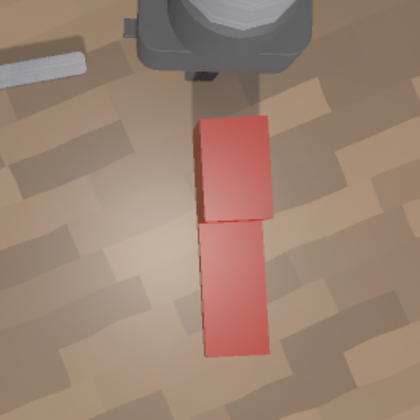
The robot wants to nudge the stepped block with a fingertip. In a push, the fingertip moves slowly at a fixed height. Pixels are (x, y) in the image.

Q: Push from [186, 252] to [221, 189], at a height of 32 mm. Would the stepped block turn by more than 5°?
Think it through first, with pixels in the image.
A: In the image, it goes mostly up.
The center of mass is at [231, 199].
The push's line passes left of the center of mass.
Pushing up, left of the center of mass, turns it clockwise.
Answer: Yes.
